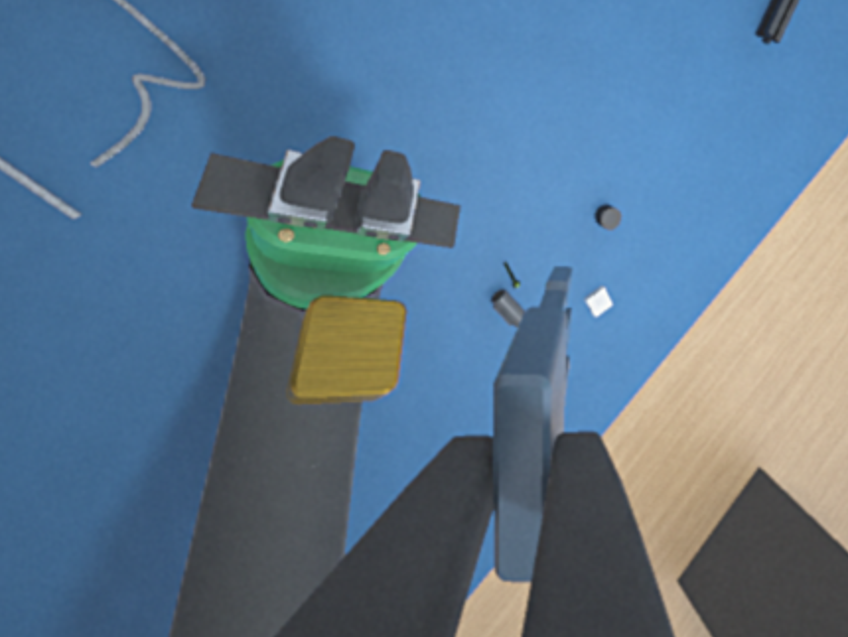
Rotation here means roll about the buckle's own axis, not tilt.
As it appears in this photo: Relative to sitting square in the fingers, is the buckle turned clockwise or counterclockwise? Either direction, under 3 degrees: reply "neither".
Clockwise
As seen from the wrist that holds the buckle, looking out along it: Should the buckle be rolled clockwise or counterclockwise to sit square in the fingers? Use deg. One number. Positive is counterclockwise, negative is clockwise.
+4
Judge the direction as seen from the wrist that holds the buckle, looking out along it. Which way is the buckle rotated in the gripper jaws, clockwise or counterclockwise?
Clockwise
